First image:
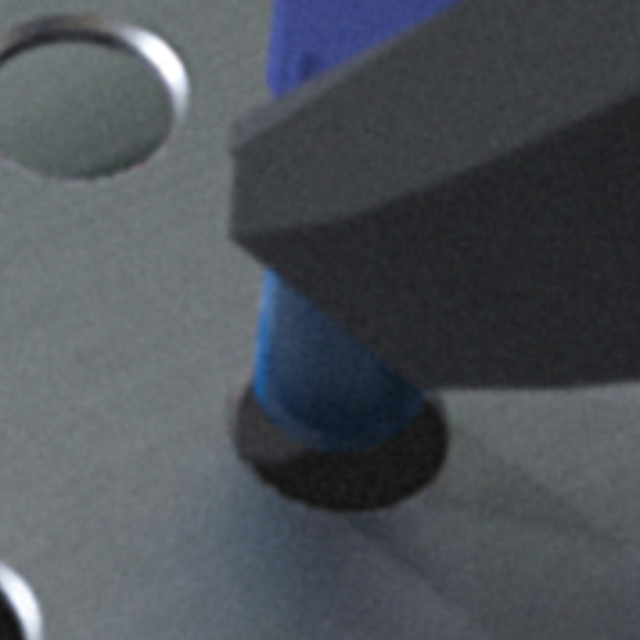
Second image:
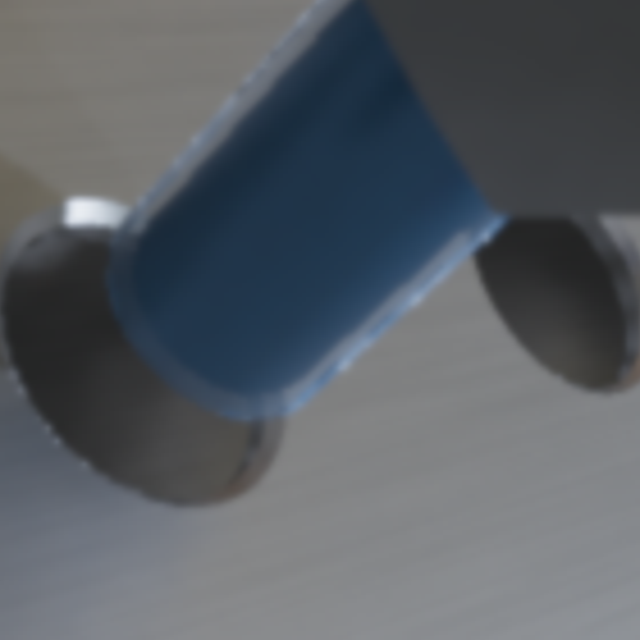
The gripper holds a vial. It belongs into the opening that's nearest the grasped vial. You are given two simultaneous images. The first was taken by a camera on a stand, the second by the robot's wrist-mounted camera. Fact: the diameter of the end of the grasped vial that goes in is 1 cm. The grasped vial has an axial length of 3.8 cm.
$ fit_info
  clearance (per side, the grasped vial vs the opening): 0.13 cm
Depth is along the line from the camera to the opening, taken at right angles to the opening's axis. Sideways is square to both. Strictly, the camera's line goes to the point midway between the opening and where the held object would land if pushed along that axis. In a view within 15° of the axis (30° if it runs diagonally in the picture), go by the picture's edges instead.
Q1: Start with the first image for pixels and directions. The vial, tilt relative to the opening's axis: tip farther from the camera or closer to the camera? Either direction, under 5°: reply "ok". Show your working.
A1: If it were straight, the vial would be seen about 38° from end-on
It's seen about 31° from end-on
Its rear end leans 38 - 31 = 7° closer to the camera, so its tip points farther from the camera
=> Farther
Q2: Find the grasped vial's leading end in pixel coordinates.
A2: [337, 384]
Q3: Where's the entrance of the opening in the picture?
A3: [344, 420]
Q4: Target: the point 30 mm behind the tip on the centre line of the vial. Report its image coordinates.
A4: [385, 86]
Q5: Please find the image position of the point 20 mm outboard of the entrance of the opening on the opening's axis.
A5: [376, 199]
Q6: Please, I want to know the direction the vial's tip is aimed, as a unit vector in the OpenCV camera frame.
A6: [-0.02, 0.52, 0.85]
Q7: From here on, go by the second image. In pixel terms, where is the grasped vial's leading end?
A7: [205, 323]
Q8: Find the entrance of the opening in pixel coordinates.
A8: [148, 354]
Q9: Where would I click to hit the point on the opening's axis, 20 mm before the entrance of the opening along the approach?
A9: [428, 117]
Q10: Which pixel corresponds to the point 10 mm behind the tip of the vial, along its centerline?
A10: [342, 186]
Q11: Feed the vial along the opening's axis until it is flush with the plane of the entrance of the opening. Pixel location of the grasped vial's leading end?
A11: [163, 359]
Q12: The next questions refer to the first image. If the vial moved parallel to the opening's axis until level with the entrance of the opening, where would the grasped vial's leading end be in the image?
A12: [332, 421]
